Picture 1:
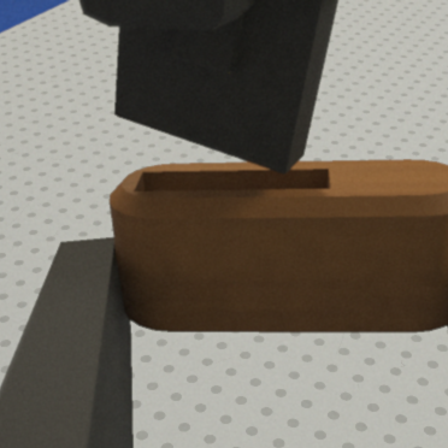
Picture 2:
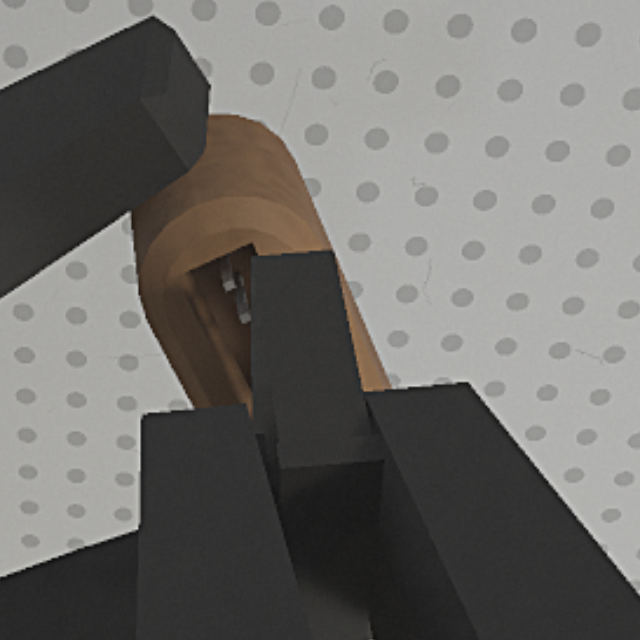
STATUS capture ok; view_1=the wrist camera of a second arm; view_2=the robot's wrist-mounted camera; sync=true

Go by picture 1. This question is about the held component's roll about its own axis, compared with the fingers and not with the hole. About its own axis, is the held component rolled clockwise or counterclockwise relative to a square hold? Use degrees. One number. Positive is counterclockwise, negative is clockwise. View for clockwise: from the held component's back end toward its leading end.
0
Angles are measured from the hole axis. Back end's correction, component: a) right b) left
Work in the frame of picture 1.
b
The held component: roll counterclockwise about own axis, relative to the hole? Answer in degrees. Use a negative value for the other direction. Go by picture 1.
-21
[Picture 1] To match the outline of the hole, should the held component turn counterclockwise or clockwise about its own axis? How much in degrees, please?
21° counterclockwise
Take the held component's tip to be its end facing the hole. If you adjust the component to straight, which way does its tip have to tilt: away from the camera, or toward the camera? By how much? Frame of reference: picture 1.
Toward the camera, 6 degrees
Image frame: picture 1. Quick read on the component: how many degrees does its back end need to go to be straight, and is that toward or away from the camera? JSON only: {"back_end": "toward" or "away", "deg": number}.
{"back_end": "away", "deg": 6}
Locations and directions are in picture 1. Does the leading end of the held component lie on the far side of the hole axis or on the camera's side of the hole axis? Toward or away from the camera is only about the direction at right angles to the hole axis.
Far side
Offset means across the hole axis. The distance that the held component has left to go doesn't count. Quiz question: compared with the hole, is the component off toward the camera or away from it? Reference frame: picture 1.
Away from it
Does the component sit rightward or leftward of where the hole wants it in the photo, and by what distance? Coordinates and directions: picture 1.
Leftward, 2.5 mm
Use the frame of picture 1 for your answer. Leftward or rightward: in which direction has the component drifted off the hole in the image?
Leftward
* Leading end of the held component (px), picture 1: (208, 137)
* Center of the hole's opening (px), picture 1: (232, 179)
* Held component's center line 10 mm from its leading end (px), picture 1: (220, 46)
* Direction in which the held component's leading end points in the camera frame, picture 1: [-0.14, 0.77, 0.63]
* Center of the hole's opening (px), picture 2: (270, 375)
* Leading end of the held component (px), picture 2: (289, 366)
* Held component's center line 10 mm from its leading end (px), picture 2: (306, 469)
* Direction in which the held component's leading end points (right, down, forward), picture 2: [-0.06, -0.80, 0.60]
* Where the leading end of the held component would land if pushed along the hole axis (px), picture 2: (281, 336)
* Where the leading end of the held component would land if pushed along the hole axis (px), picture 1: (210, 173)
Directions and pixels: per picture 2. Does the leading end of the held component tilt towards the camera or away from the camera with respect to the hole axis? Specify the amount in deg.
12° towards
